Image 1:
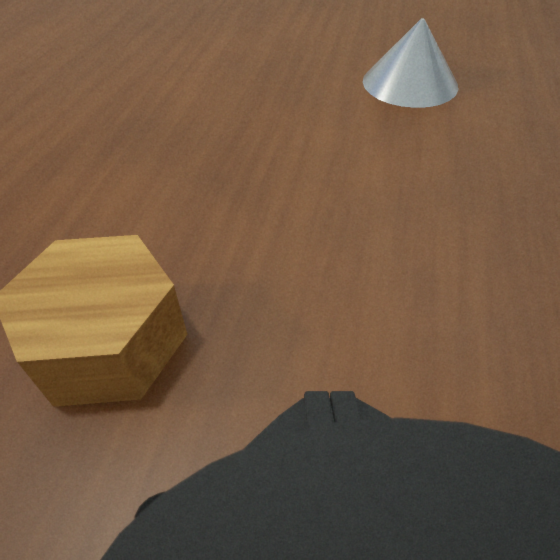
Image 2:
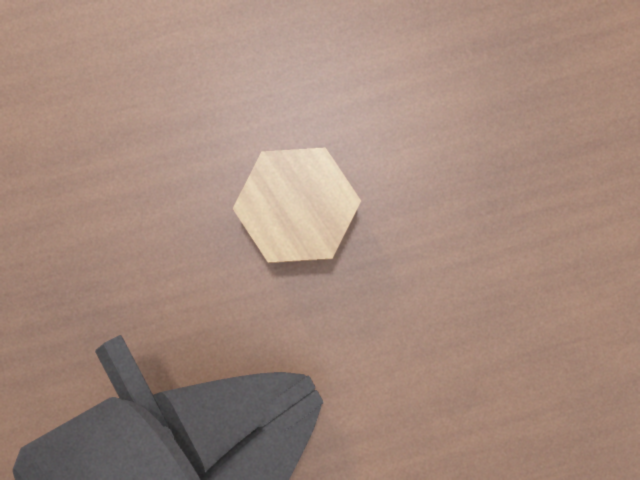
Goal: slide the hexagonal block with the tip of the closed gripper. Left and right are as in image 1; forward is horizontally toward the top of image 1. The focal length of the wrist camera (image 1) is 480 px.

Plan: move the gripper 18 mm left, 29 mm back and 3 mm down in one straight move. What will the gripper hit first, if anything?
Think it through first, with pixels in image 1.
Path of the gripper's tip: (328, 410) to (246, 554)
Height above the table: 13 mm to 9 mm
Nothing is in the way.
Answer: Nothing

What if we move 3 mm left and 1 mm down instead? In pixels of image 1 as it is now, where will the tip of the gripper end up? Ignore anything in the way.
(317, 413)
